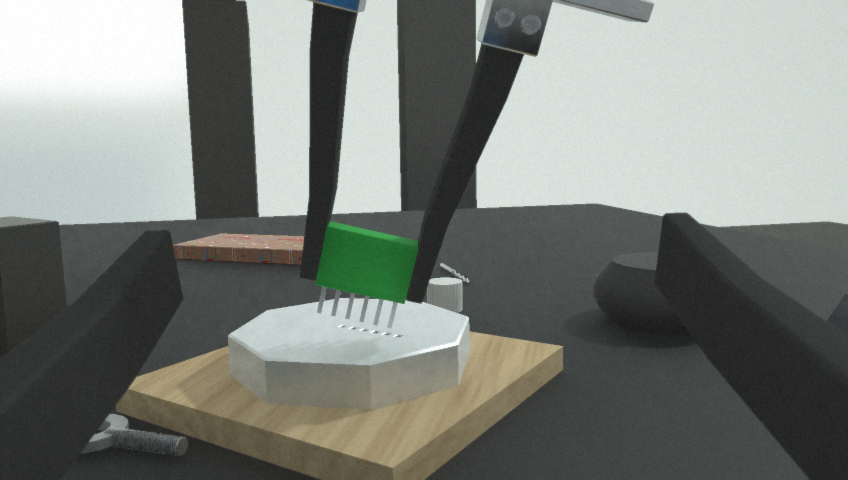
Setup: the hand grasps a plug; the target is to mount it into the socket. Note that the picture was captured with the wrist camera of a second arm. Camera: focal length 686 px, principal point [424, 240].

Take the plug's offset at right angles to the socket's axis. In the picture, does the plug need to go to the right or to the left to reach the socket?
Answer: It needs to go to the right.

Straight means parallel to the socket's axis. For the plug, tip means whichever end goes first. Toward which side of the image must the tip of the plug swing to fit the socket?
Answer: Right

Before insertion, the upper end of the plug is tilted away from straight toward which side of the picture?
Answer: Right

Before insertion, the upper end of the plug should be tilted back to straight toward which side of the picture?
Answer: Left

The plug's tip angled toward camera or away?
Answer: away

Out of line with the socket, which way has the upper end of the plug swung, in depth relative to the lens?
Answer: Toward the lens

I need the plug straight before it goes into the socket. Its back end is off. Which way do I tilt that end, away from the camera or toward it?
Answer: Away from the camera.

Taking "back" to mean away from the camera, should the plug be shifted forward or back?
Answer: back

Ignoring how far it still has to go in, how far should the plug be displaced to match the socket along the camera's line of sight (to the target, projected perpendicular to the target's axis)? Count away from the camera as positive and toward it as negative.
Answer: +7 mm

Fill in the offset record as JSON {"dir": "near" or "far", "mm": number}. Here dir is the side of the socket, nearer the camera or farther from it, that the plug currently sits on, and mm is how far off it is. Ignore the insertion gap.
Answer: {"dir": "near", "mm": 7}

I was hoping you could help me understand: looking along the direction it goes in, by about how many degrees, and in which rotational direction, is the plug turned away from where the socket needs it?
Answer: 34° counterclockwise

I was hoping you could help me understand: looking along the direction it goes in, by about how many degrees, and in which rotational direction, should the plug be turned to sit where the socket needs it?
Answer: 34° clockwise

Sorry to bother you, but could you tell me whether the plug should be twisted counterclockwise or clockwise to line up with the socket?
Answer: Clockwise
